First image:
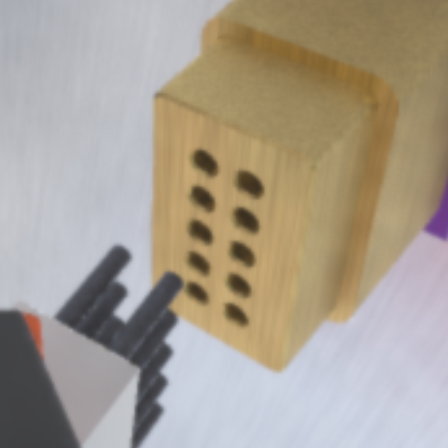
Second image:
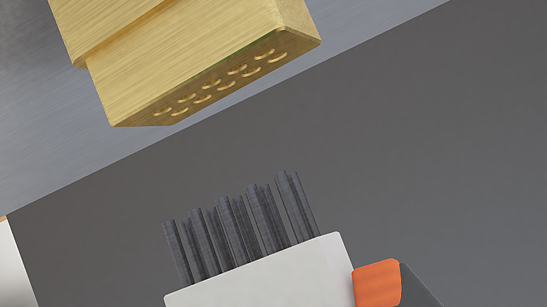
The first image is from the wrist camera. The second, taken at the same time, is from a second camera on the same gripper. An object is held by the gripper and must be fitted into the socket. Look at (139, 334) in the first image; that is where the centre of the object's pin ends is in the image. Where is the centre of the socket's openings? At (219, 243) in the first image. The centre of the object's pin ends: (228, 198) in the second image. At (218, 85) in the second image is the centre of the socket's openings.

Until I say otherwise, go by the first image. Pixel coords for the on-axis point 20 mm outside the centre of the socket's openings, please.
(102, 366)

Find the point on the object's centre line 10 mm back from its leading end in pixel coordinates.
(80, 412)

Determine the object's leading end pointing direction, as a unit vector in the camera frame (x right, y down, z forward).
[0.61, -0.60, 0.52]

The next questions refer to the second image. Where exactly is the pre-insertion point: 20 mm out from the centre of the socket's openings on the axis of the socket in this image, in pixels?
(266, 199)

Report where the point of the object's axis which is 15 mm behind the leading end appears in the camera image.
(261, 289)

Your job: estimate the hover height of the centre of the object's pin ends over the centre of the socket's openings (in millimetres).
17.6 mm

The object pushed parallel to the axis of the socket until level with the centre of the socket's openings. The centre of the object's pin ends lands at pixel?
(187, 97)

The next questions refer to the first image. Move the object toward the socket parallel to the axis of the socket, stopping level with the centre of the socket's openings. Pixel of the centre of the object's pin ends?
(245, 223)

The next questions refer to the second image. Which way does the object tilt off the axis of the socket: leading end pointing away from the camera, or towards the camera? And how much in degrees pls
Away, 5°

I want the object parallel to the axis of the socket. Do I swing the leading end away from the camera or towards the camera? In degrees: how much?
Towards, 5°

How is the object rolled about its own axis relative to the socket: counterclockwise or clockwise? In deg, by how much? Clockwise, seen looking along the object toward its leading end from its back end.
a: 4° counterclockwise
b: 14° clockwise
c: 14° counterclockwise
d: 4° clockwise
d
